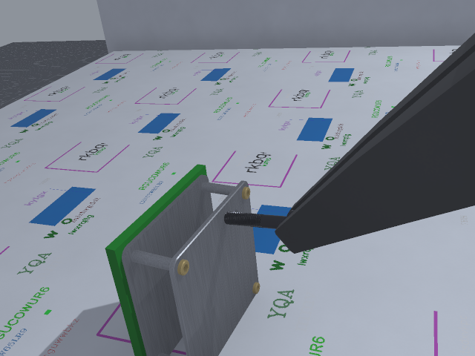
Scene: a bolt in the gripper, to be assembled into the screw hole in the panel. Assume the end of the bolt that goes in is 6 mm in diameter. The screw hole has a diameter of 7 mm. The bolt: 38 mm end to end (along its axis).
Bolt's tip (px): (227, 217)
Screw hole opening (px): (235, 216)
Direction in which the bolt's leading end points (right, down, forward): [-0.83, -0.02, 0.56]
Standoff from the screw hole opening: 0.6 mm
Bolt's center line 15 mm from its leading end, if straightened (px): (257, 223)
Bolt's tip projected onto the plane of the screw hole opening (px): (226, 217)

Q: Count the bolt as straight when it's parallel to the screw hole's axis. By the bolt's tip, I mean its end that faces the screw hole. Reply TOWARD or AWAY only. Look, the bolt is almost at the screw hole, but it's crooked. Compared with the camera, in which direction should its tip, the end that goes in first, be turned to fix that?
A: TOWARD

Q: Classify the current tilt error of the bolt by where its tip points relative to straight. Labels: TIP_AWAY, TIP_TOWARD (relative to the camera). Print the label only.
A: TIP_AWAY

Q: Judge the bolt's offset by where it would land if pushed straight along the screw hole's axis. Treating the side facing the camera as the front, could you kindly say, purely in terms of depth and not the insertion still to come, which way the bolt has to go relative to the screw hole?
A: Toward the back

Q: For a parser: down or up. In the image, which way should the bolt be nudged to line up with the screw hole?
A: up

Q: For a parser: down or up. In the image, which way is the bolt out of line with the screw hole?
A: down

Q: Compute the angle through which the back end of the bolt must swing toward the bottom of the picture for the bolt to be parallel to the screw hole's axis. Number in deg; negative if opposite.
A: 4.4
